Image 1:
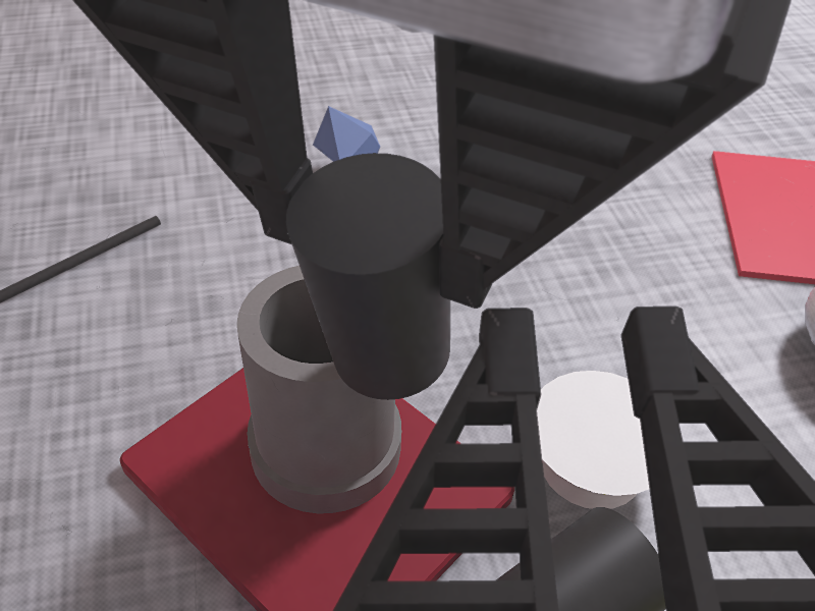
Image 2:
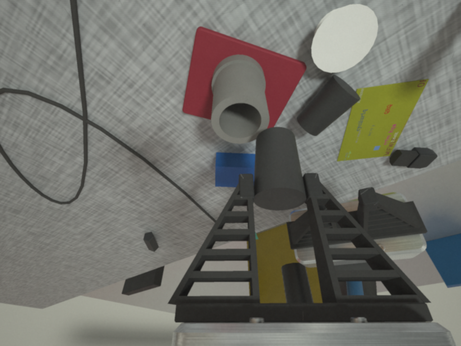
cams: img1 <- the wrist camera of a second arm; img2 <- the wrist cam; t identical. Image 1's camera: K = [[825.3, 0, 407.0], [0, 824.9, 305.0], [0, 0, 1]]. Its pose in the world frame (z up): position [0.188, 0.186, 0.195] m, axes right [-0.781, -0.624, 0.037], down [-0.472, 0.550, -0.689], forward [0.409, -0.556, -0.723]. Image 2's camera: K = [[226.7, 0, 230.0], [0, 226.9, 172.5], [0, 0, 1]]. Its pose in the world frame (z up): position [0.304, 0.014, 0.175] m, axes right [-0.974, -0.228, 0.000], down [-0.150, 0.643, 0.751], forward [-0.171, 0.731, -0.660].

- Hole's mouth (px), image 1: (318, 318)
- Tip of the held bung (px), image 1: (391, 348)
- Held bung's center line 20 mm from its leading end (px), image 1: (381, 288)
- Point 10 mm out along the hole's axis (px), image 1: (316, 287)
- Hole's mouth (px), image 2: (240, 121)
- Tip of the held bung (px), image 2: (275, 140)
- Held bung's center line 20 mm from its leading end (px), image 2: (277, 167)
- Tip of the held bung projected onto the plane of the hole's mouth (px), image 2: (273, 131)
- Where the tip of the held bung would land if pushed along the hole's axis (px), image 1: (390, 376)
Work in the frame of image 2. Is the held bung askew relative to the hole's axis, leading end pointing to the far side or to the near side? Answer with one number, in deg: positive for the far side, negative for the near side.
-8
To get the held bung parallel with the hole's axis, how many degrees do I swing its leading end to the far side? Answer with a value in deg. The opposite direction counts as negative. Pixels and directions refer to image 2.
8
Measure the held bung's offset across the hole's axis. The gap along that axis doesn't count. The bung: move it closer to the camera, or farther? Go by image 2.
Closer
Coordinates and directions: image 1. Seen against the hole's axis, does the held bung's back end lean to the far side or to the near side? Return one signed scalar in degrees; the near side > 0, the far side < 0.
6
